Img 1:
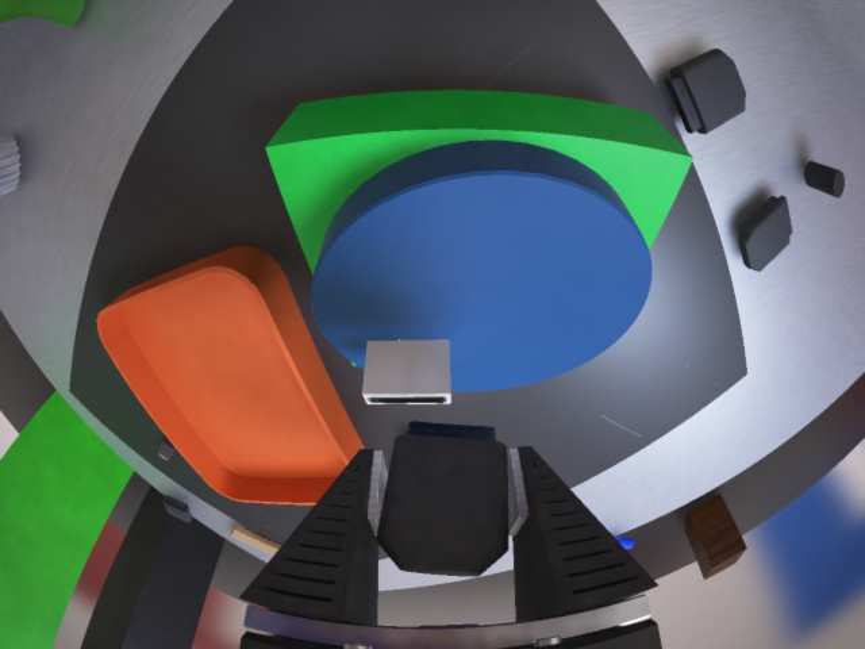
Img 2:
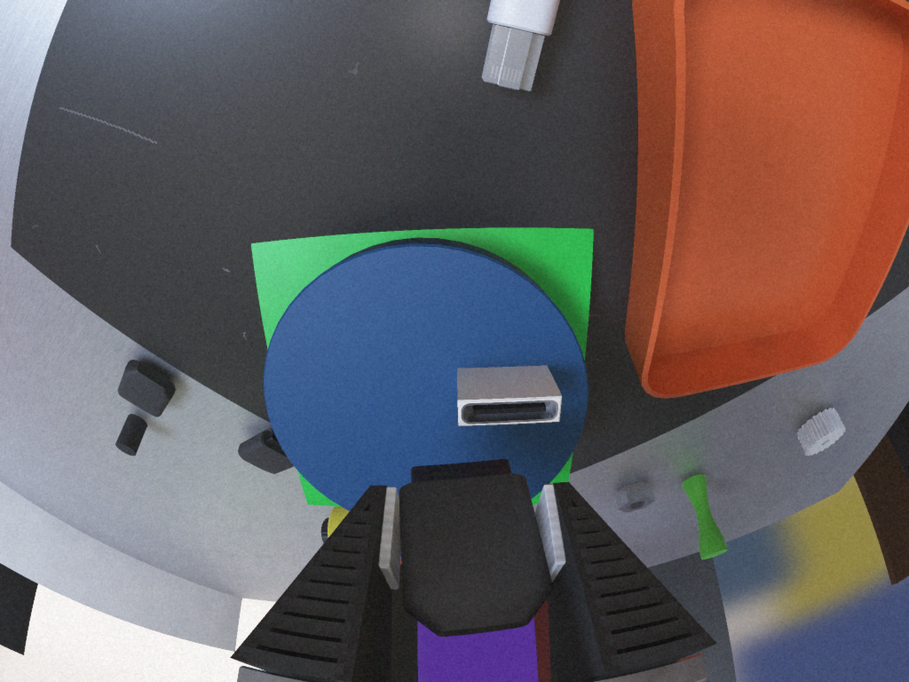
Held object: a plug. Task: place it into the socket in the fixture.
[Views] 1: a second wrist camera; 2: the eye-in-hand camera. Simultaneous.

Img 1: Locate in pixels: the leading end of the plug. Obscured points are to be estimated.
(452, 428)
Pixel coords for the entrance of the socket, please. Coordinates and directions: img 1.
(407, 400)
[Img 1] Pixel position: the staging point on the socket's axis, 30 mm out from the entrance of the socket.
(405, 494)
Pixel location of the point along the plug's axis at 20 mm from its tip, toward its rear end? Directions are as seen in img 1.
(446, 492)
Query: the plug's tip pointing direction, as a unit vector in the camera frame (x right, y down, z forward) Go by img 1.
[0.10, -0.63, 0.77]
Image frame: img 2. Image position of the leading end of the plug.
(460, 467)
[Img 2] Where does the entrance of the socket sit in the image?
(510, 412)
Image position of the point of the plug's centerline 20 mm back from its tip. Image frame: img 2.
(470, 540)
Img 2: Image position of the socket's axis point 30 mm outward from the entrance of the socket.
(527, 487)
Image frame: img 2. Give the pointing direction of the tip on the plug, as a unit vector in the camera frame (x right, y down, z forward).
[-0.11, -0.61, 0.79]
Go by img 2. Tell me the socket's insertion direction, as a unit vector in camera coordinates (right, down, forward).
[0.00, -0.36, 0.93]
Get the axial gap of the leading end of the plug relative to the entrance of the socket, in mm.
12.2 mm
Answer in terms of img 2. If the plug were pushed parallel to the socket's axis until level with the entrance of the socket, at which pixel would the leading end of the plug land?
(459, 440)
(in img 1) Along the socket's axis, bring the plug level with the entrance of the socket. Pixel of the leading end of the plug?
(450, 389)
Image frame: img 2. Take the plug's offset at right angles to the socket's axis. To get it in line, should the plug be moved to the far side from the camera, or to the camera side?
To the camera side, 6.8 mm.
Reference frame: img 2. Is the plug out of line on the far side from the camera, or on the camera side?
On the far side from the camera, 6.8 mm.
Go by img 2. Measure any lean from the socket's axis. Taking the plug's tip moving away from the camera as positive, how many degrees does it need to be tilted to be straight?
17°
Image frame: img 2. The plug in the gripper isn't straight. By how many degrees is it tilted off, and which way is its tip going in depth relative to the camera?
17°, tip toward the camera
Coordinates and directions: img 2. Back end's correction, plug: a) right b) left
b
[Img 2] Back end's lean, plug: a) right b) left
a
